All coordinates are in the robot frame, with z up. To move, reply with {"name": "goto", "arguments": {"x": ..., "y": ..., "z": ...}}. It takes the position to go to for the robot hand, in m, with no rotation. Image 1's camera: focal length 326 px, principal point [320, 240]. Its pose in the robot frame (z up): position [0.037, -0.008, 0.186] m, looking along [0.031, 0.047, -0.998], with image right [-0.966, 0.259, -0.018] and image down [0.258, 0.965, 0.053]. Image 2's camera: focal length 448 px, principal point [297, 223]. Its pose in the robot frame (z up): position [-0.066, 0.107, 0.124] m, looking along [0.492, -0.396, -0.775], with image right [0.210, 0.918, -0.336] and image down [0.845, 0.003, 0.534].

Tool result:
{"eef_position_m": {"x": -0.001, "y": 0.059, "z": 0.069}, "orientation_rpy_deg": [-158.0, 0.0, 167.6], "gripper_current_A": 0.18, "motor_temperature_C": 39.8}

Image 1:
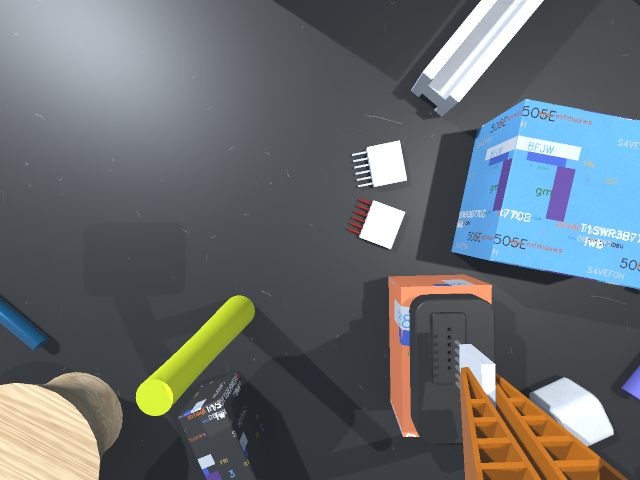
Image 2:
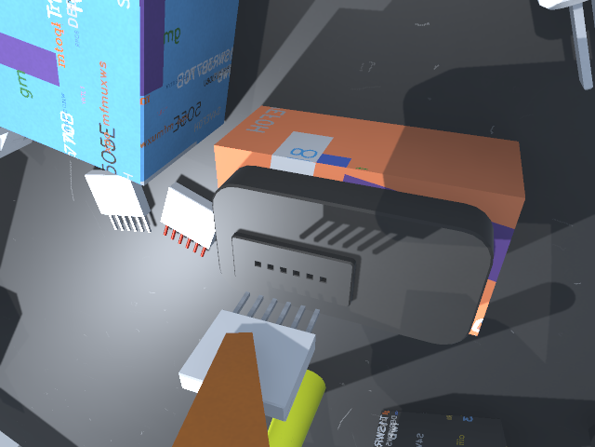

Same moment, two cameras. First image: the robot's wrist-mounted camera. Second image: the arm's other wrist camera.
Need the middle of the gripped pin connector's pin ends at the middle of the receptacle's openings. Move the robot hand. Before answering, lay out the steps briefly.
Now at {"x": -0.001, "y": 0.059, "z": 0.069}
Move by {"x": -0.001, "y": -0.001, "z": -0.010}
x: -0.001 - 0.001 = -0.002
y: 0.059 - 0.001 = 0.058
z: 0.069 - 0.010 = 0.059
Answer: {"name": "goto", "arguments": {"x": -0.002, "y": 0.058, "z": 0.059}}
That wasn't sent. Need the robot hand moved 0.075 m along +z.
{"name": "goto", "arguments": {"x": -0.001, "y": 0.059, "z": 0.144}}
